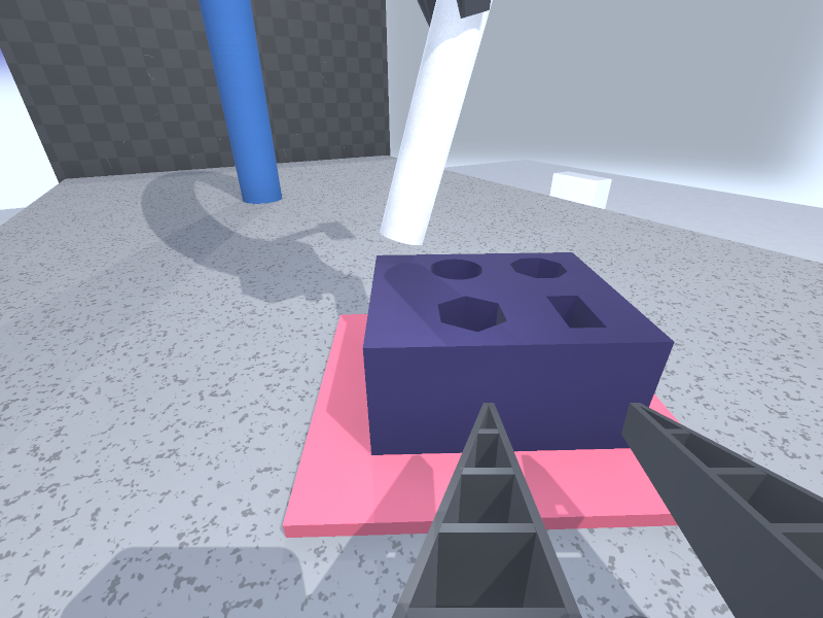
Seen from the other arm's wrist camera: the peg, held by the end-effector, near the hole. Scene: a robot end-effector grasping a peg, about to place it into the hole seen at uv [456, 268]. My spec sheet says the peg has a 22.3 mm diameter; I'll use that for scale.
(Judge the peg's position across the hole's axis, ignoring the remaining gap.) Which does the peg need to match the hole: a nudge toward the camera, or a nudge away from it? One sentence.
It needs a nudge toward the camera.
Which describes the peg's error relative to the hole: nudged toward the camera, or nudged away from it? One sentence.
It's nudged away from the camera.
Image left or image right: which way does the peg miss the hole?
Image left
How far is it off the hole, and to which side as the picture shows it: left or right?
27.9 mm to the left
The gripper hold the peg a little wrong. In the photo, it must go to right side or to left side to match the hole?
Right side
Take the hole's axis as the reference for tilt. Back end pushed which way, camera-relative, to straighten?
Toward the camera.
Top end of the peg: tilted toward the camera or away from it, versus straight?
Away
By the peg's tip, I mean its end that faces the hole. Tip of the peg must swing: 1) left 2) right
2
